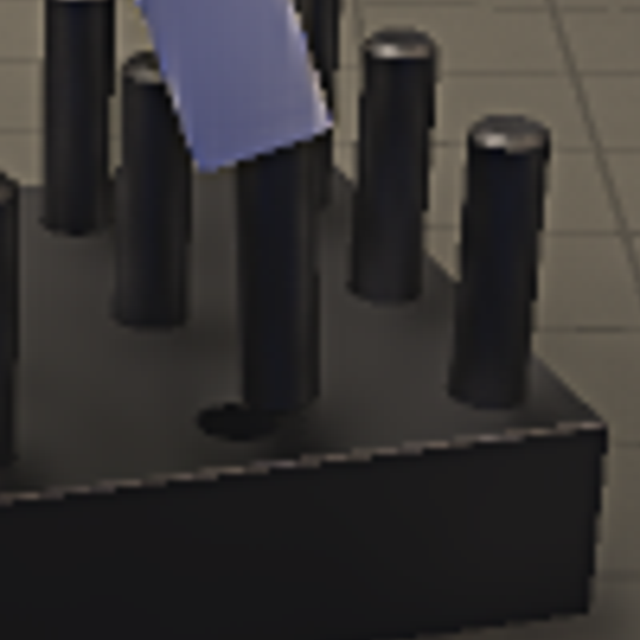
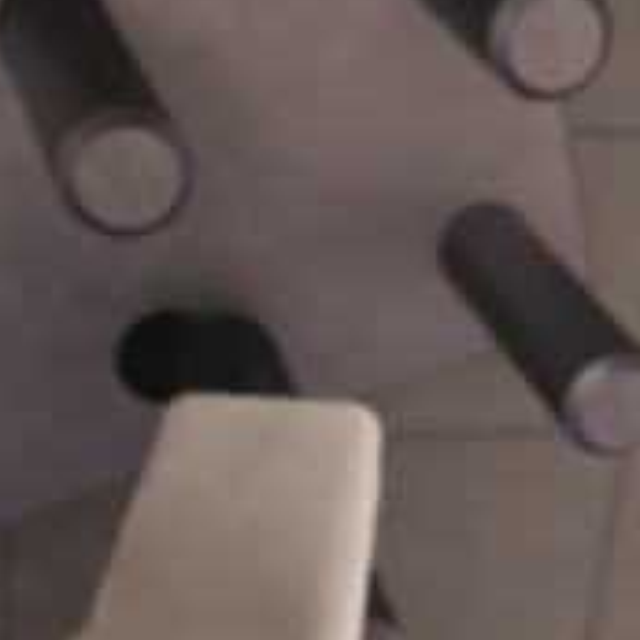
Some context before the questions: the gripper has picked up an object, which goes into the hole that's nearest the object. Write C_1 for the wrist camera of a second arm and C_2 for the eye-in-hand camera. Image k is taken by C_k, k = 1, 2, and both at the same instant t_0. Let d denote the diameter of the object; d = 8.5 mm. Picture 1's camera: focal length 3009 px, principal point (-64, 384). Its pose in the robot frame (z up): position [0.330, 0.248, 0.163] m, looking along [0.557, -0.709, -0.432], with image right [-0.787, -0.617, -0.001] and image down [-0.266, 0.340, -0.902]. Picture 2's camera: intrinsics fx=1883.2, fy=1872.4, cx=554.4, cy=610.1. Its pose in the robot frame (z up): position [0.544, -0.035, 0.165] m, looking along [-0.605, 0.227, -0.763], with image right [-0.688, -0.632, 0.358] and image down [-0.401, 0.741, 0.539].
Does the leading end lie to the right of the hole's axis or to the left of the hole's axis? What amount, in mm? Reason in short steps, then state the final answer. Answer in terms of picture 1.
Leading end at (279, 401), hole at (236, 422)
Gap along the axis ≈ 2.1 mm
Pushed straight in, it lands at (278, 419)
Its miss has a component of 42.0 px to the right
Scale that way ≈ 9.56 px/mm
Offset = 42.0 / 9.56 = 4.4 mm
=> 4.4 mm right
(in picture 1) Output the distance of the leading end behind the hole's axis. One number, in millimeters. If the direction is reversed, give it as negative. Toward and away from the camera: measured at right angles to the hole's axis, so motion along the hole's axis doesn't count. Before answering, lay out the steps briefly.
Picture 1: leading end at (279, 401), hole at (236, 422)
Picture 2: leading end at (226, 355), hole at (167, 357)
Let g be the gap along the axis, d the offset away from picture 1's camera, and s the offset to the right in picture 1
s ≈ 4.4 mm
In picture 1 it looks 2.4 mm out along the axis: 0.9 g + 0.44 d = 2.4
In picture 2 it looks 1.7 mm out along the axis: 0.47 g - 0.79 d + 0.39 s = 1.7
Solving: g = 2.1 mm, d = 1.2 mm
=> 1.2
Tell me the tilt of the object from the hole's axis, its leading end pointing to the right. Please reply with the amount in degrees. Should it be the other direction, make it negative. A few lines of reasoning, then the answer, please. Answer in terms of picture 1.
Leading end at (279, 401)
20 mm back along its center line: (276, 225)
If it were straight, that would be at (289, 225)
The difference has a component of 13.2 px to the left
At about 9.84 px/mm, that's 13.2 / 9.84 = 1.3 mm
Its rear end leans asin(1.3 / 20) = 4° that way, so its leading end points to the right
=> 4
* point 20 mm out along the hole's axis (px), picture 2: (220, 473)
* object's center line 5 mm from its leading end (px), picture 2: (236, 381)
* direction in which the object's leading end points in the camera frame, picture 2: [-0.30, -0.53, 0.79]
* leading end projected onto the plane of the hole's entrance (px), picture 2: (220, 344)
